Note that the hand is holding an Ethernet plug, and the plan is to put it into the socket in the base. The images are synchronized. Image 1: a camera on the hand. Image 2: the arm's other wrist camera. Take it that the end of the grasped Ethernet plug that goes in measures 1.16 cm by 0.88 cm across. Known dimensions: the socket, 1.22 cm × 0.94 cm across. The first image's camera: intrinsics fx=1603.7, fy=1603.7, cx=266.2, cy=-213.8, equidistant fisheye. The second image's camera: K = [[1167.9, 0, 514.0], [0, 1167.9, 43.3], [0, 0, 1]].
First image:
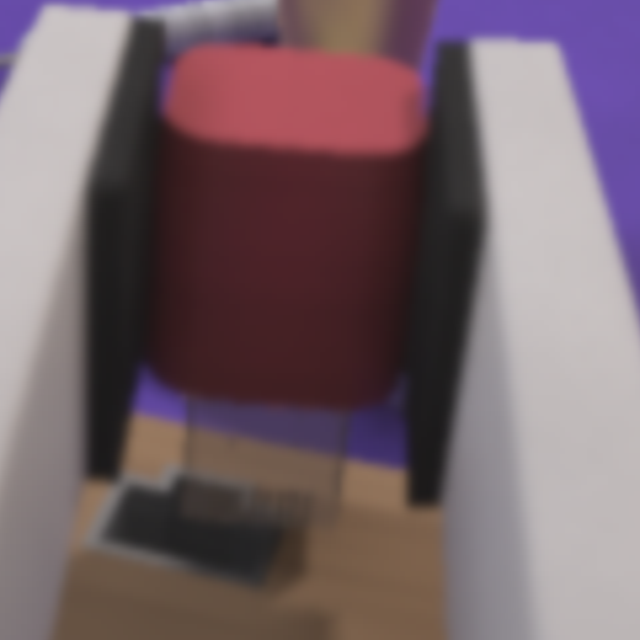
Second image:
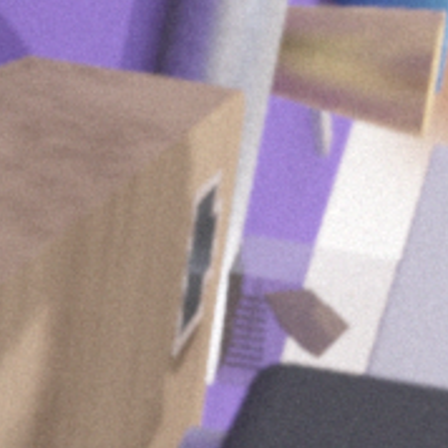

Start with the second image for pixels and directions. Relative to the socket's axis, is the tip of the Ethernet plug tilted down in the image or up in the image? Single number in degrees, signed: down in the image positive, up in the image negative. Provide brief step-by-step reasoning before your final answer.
Tip at (229, 307)
10 mm back along its center line: (339, 325)
If it were straight, that would be at (339, 325)
The difference has a component of 0.4 px down in the image
At about 11.43 px/mm, that's 0.4 / 11.43 = 0.0 mm
Its back end leans asin(0.0 / 10) = 0° that way
So: 0
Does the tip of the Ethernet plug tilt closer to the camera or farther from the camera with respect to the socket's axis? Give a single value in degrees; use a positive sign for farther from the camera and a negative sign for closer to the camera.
0
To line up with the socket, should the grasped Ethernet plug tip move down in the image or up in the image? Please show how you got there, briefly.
Tip at (229, 307), socket at (197, 258)
Gap along the axis ≈ 2.9 mm
Pushed straight in, it lands at (197, 302)
Its miss has a component of 43.6 px down in the image
Scale that way ≈ 11.6 px/mm
Offset = 43.6 / 11.6 = 3.8 mm
So: up
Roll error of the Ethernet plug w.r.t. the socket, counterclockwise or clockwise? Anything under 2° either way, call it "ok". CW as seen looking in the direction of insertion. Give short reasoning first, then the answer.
Across its tip, its midline runs from (224, 361) to (235, 252)
Matched to the socket, that would run from (221, 368) to (238, 246)
So it's rolled about 12° counterclockwise
So: counterclockwise
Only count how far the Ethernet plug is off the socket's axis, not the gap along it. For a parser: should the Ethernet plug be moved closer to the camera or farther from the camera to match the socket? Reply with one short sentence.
It should be moved closer to the camera.
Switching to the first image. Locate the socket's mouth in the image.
(188, 529)
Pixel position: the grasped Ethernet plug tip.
(260, 497)
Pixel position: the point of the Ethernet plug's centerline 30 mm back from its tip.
(290, 174)
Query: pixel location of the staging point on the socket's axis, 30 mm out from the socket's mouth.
(206, 212)
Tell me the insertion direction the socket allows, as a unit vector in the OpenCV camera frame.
[-0.07, 0.95, 0.30]
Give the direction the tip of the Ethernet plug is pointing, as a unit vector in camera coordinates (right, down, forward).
[-0.07, 0.95, 0.31]
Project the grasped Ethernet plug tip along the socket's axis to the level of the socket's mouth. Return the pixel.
(257, 524)
